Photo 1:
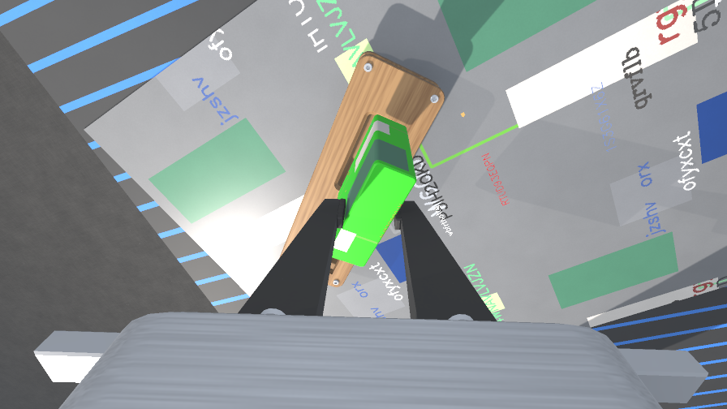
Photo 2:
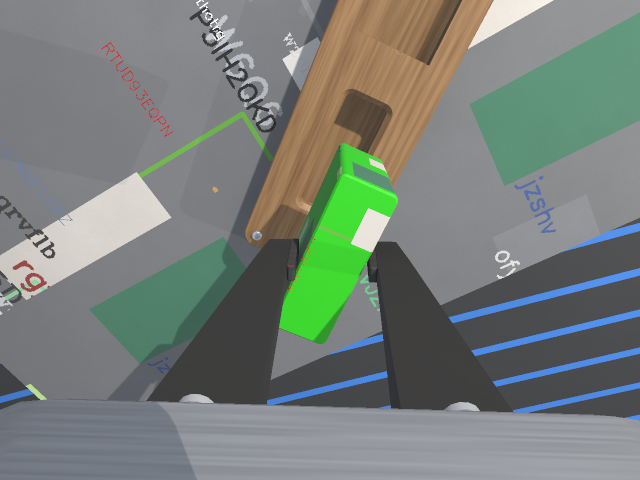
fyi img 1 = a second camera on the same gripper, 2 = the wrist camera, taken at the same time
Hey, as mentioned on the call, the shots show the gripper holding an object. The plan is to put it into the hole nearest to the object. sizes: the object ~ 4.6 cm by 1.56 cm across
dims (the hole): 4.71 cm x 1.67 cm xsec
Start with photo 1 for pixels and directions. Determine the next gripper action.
Swing the object's back end 4.9 degrees toward the viewer, pivoting on its leading end. Shift the object 2.6 mm to the left and 10.2 mm away from the viewer. Then guide it straight in.

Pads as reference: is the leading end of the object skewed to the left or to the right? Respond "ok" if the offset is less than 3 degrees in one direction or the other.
ok

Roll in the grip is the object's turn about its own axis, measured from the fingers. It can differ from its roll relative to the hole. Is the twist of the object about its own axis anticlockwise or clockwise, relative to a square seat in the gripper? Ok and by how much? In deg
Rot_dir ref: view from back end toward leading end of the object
22.7 degrees clockwise

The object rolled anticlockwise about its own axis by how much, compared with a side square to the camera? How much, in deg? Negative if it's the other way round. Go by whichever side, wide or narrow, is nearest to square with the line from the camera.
-22.7
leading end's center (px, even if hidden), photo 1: (370, 163)
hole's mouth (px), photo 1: (365, 158)
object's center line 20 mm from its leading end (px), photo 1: (369, 185)
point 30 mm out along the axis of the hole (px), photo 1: (363, 181)
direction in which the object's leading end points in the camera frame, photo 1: [0.03, -0.57, 0.82]
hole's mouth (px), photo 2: (341, 159)
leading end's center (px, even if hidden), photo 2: (333, 213)
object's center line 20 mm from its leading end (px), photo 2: (332, 233)
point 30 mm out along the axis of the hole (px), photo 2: (342, 184)
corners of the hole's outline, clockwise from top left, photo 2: (348, 92), (389, 111), (336, 218), (298, 202)
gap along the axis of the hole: 30.3 mm
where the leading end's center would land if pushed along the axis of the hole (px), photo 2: (333, 183)
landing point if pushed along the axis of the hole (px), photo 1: (371, 140)
